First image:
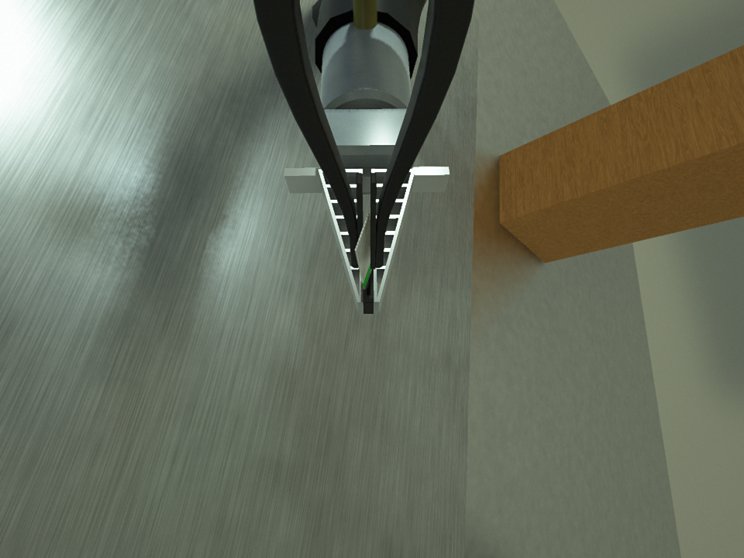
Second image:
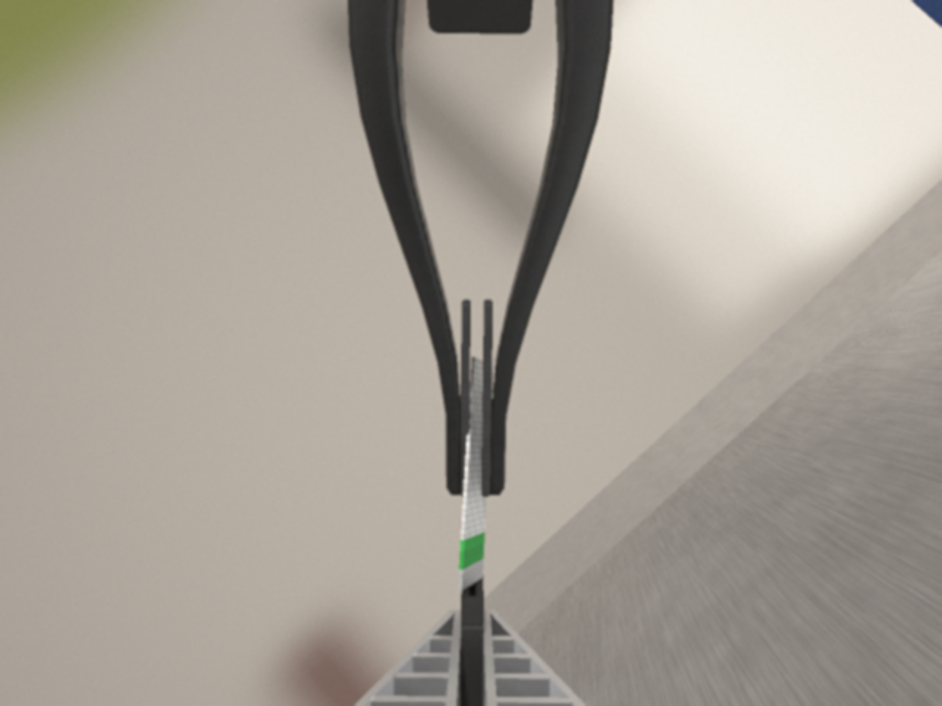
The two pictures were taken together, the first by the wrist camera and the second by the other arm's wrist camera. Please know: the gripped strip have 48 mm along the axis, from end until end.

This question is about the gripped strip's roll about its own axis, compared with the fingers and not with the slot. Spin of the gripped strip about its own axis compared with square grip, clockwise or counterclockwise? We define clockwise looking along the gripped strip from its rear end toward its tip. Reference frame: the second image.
clockwise
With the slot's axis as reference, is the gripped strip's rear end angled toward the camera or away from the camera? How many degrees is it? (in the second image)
away, 5°
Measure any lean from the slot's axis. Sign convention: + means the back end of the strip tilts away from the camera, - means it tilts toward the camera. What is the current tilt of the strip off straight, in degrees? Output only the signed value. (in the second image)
+5
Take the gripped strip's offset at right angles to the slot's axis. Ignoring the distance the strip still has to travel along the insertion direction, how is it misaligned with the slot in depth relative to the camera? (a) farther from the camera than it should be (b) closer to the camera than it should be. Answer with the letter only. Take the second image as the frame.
b
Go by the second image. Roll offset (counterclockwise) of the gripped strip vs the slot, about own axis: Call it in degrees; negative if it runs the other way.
-19
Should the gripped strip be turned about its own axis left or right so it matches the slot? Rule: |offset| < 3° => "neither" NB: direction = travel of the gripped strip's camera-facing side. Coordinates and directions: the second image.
right
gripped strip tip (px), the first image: [369, 274]
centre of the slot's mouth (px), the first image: [368, 279]
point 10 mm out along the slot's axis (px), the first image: [368, 270]
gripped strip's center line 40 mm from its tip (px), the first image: [363, 240]
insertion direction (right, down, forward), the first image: [-0.01, 0.37, 0.93]
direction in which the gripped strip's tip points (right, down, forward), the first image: [0.04, 0.29, 0.96]
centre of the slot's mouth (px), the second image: [472, 584]
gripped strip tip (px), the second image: [470, 583]
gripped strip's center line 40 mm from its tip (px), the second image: [481, 396]
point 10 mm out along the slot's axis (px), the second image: [473, 537]
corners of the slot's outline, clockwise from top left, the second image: [469, 574], [475, 574], [476, 595], [469, 595]
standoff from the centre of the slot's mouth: 0.09 cm
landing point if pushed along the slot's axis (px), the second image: [470, 587]
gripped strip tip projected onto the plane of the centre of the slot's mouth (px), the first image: [369, 275]
